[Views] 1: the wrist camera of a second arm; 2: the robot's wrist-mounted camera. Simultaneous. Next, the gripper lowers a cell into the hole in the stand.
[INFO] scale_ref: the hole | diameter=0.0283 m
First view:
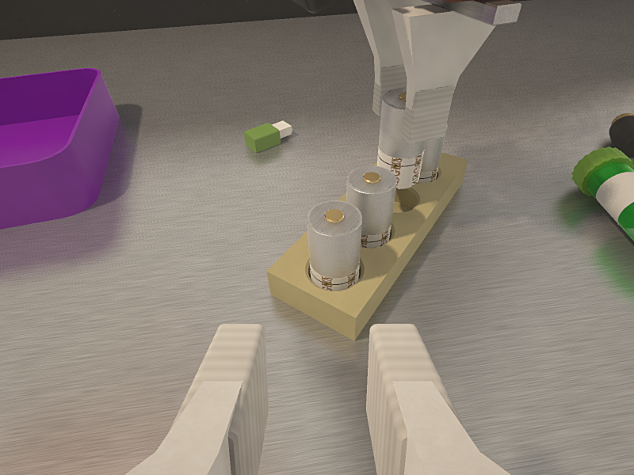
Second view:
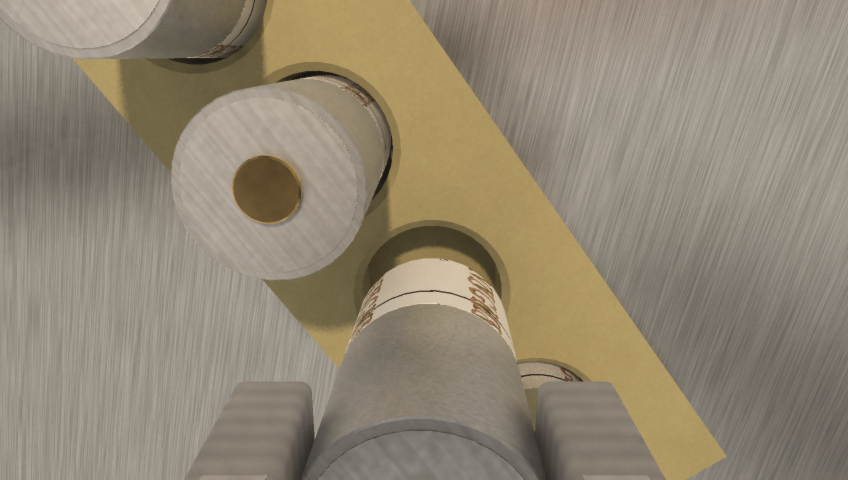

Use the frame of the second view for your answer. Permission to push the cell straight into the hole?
Yes. It's lined up and straight, so push it straight in.
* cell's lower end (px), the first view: (397, 176)
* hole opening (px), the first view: (395, 197)
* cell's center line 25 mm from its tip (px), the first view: (402, 140)
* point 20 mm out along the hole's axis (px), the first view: (398, 170)
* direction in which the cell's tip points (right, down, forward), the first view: [0.05, 0.71, 0.70]
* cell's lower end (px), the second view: (432, 328)
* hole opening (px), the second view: (431, 295)
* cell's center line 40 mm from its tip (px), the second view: (425, 471)
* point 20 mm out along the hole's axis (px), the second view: (431, 339)
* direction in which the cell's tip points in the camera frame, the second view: [0.03, -0.27, 0.96]
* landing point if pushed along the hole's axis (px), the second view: (432, 294)
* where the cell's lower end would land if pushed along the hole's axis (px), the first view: (394, 197)
